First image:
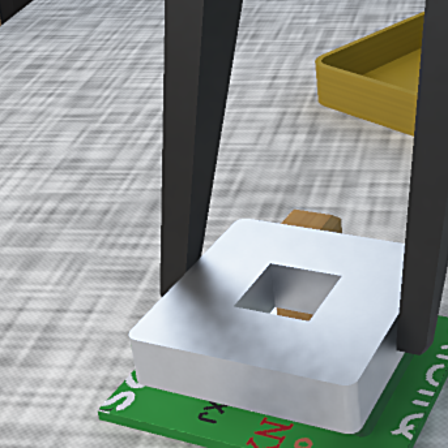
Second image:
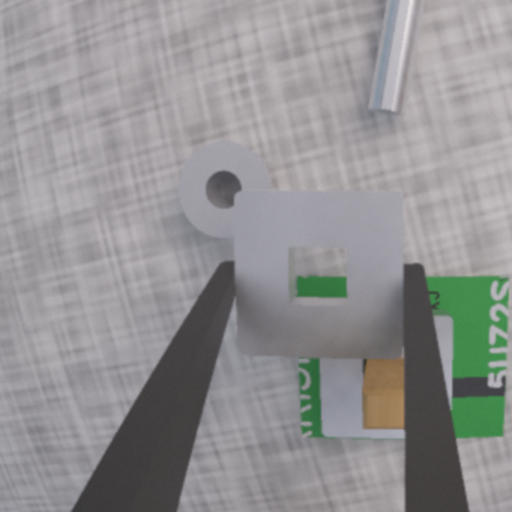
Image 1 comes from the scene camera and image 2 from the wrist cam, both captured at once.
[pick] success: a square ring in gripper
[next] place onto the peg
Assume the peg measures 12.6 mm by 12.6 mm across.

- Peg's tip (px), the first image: (304, 222)
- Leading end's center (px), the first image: (293, 336)
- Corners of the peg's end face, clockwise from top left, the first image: (294, 209), (332, 214), (315, 235), (276, 229)
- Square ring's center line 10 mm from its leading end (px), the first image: (288, 292)
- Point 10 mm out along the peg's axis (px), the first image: (301, 183)
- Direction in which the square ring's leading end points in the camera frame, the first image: [0.07, 0.91, 0.42]
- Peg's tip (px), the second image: (384, 411)
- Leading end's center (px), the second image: (322, 270)
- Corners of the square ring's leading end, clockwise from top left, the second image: (243, 190), (402, 190), (402, 348), (247, 344)
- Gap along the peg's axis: 1.0 mm
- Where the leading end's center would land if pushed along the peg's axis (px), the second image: (322, 269)
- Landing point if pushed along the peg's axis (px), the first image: (293, 340)

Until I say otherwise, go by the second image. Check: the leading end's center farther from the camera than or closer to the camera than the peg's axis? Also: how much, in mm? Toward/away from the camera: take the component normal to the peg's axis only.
35.6 mm closer

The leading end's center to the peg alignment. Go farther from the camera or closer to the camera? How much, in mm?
35.6 mm farther

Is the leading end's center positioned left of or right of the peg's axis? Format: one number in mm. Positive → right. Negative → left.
-26.6

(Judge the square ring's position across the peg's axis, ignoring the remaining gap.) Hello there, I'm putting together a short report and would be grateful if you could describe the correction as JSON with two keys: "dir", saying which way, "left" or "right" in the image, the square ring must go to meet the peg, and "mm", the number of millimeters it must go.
{"dir": "right", "mm": 26.6}

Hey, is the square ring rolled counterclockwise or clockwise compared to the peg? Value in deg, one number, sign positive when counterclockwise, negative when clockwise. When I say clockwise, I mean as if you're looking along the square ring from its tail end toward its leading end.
0

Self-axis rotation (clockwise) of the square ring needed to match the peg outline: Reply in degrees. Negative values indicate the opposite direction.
0

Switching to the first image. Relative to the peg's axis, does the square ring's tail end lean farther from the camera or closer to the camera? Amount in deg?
0 degrees
